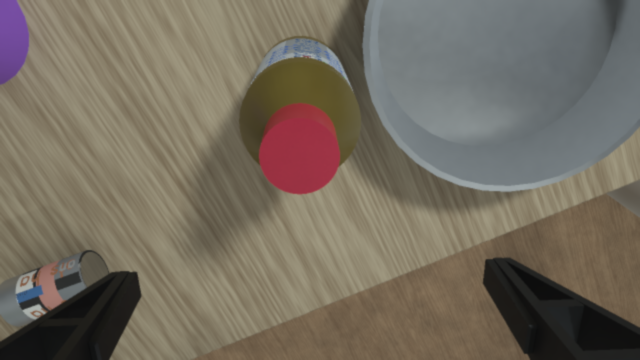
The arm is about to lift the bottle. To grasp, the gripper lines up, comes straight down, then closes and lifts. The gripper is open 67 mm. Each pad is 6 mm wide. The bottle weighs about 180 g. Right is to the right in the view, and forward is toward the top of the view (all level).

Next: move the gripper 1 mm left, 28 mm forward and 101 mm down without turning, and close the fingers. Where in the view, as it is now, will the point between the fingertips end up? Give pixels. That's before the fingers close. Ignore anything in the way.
(303, 56)

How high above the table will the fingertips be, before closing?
124 mm

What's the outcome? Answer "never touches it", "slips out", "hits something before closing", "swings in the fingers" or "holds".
never touches it

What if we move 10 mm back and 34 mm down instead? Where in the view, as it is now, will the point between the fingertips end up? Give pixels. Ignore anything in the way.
(310, 238)

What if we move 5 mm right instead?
(338, 276)
